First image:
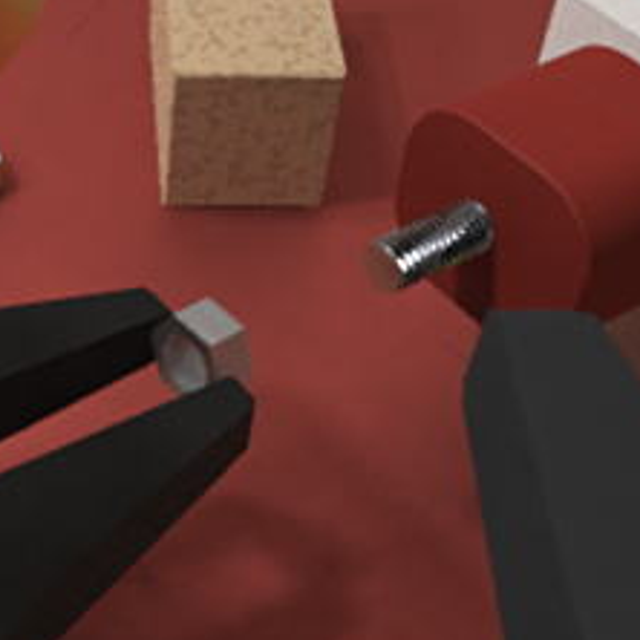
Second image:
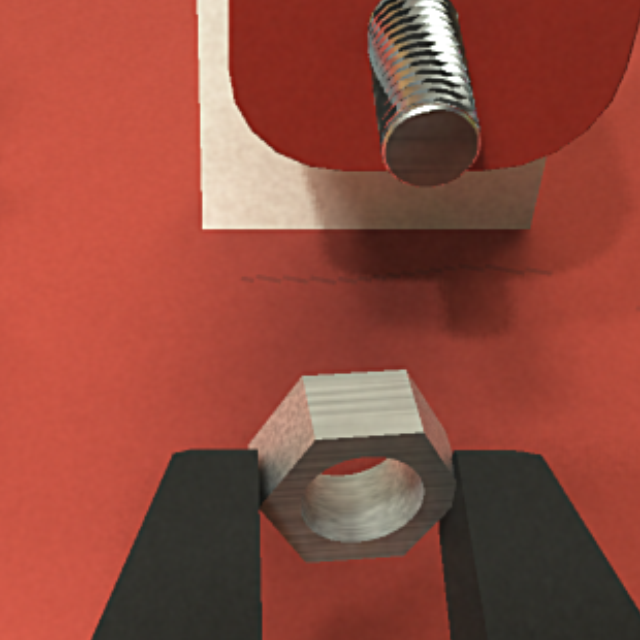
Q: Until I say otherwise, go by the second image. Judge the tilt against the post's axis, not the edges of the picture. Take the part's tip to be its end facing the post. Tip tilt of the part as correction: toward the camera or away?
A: As correction, the tip should be tilted 4° toward the camera.
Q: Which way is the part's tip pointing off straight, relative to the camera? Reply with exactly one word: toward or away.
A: away
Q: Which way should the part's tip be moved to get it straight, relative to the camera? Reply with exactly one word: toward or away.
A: toward
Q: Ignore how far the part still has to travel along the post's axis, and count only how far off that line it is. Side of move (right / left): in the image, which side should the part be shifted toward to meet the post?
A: Right
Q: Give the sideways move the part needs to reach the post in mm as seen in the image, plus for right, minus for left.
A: +6.6 mm
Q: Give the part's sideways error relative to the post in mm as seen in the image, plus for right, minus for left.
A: -6.6 mm
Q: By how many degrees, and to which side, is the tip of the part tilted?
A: 6° to the left
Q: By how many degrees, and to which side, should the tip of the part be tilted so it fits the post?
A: 6° to the right
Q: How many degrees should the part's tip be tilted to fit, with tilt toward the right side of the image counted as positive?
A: 6°
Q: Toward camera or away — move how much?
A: 6.4 mm toward the camera.
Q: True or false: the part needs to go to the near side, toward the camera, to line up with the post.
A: True
